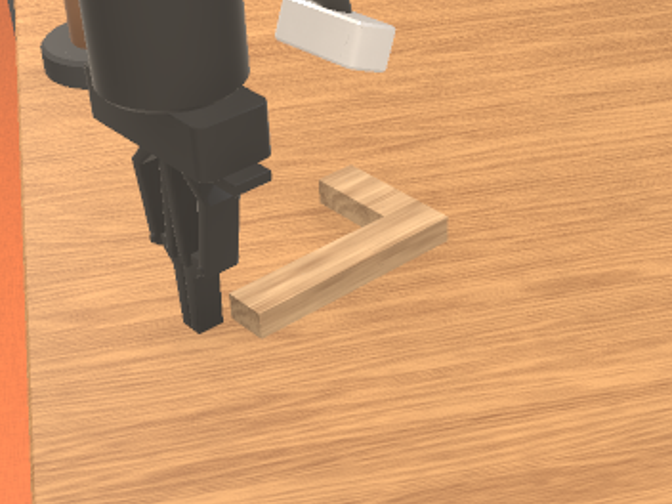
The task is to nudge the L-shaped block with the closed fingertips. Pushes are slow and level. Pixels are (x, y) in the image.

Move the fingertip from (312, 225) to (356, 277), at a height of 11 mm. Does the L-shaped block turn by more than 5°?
Yes
